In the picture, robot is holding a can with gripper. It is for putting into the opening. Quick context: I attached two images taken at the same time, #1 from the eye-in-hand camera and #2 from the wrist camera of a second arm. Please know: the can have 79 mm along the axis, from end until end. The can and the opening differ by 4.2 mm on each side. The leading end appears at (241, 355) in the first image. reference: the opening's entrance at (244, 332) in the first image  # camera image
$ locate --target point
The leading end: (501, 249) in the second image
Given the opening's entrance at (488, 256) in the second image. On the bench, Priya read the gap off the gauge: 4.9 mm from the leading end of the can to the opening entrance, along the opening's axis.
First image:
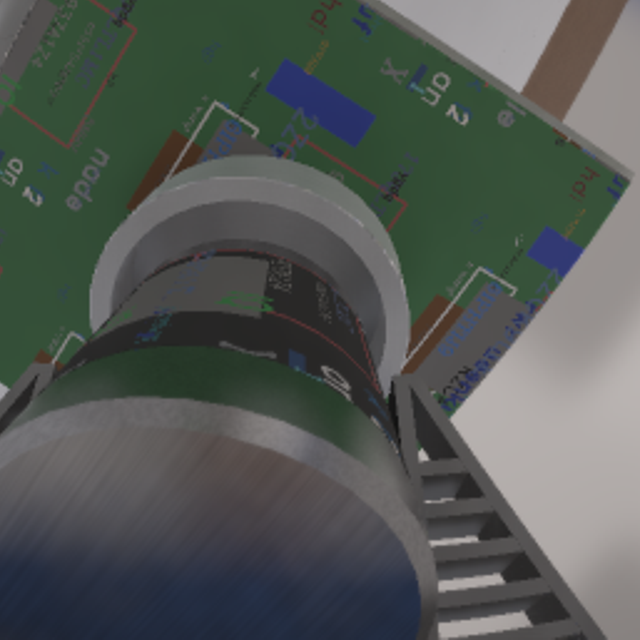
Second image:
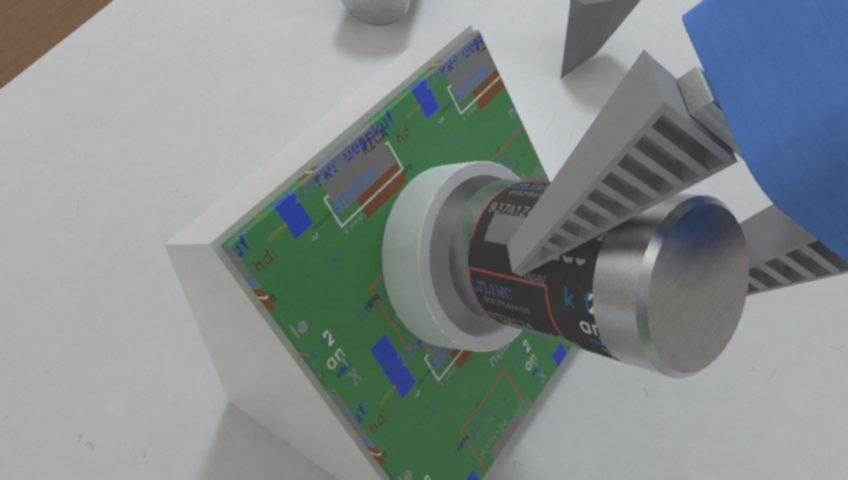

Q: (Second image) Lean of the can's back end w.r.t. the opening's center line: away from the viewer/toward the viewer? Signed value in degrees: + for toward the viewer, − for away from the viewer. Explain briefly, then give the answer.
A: If it were straight, the can would be seen about 49° from end-on
It's seen about 43° from end-on
Its back end leans 49 - 43 = 6° toward the viewer, so its leading end points away from the viewer
=> 6
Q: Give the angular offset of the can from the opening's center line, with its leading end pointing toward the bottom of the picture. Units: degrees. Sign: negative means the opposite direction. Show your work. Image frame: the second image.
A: Leading end at (501, 249)
50 mm back along its center line: (613, 271)
If it were straight, that would be at (625, 249)
The difference has a component of 22.1 px toward the bottom of the picture
At about 3.33 px/mm, that's 22.1 / 3.33 = 6.6 mm
Its back end leans asin(6.6 / 50) = 8° that way, so its leading end points toward the top of the picture
=> -8
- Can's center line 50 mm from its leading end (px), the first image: (213, 479)
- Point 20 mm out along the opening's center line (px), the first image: (230, 382)
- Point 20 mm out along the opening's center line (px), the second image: (532, 256)
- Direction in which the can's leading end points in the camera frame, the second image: [-0.59, -0.12, 0.80]
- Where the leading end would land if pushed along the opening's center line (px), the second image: (490, 249)
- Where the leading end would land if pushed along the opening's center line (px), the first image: (244, 343)
